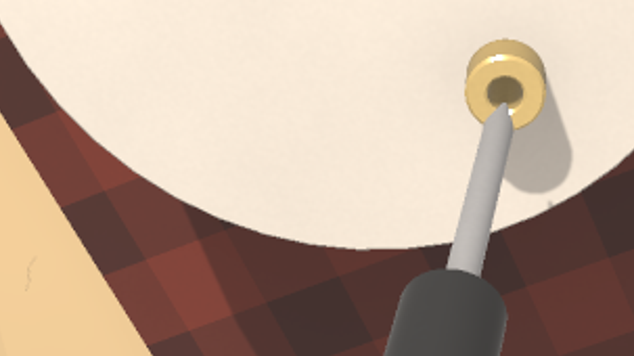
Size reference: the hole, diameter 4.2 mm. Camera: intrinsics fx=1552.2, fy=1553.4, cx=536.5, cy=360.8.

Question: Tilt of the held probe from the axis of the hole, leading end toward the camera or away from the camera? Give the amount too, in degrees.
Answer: 9 deg toward
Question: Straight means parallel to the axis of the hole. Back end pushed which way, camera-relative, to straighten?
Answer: Toward the camera.
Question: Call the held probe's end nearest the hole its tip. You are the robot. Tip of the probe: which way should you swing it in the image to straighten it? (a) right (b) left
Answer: b
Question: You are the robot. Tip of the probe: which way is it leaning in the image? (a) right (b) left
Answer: a
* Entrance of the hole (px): [505, 95]
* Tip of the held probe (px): [504, 104]
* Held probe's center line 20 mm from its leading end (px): [480, 202]
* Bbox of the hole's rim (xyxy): [487, 77, 523, 111]
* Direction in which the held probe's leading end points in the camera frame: [0.11, -0.64, 0.76]
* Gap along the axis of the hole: 3 mm
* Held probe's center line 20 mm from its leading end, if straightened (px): [501, 178]
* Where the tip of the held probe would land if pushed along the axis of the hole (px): [505, 95]
